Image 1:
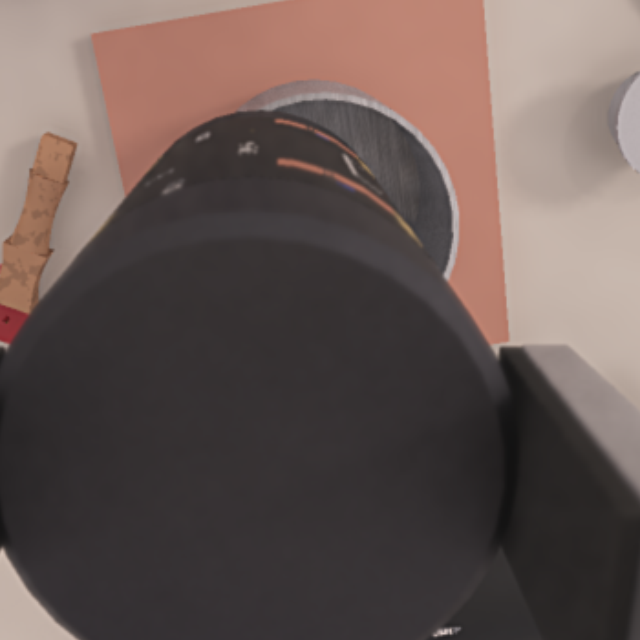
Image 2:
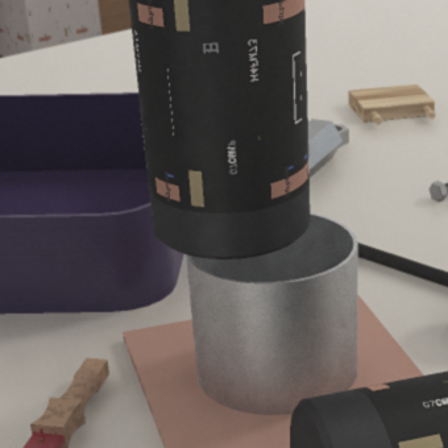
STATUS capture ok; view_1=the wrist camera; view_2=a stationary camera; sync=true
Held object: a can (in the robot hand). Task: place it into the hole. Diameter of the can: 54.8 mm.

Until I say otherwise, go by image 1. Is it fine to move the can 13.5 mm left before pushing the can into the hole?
No. That move goes the wrong way. Shift the can 13.5 mm right. Then push it straight in.
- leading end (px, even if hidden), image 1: (260, 241)
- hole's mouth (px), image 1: (321, 236)
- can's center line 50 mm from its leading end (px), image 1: (257, 306)
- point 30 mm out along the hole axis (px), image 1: (329, 268)
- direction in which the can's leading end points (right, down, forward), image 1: [0.00, -0.35, 0.94]
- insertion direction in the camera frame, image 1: [0.00, -0.35, 0.94]
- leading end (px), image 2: (232, 227)
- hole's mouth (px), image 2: (271, 244)
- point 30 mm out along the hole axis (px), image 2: (268, 164)
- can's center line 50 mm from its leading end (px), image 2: (223, 87)
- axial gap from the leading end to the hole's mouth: 7.7 mm
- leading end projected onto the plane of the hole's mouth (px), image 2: (233, 247)
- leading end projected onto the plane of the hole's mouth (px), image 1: (260, 234)
